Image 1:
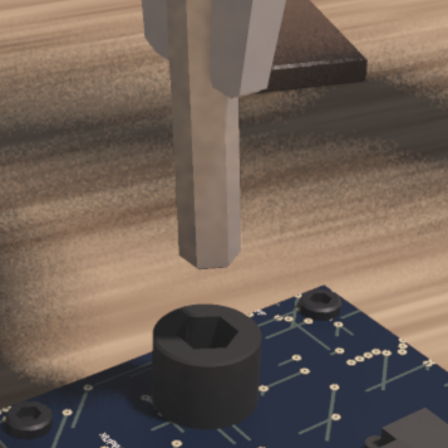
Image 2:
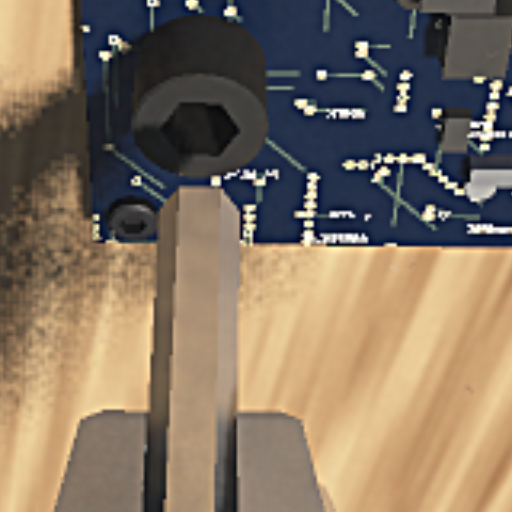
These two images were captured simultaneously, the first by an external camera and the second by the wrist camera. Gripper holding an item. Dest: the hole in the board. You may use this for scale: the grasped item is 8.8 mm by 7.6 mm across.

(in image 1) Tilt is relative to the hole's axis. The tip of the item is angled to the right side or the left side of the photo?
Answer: It is angled to the right side.

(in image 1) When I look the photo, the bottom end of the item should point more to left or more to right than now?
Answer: left

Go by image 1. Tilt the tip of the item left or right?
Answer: Left

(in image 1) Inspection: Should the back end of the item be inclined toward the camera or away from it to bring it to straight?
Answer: The back end should be inclined 2° away from the camera.

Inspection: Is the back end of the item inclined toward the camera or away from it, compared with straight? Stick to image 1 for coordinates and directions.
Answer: The back end is inclined 2° toward the camera.
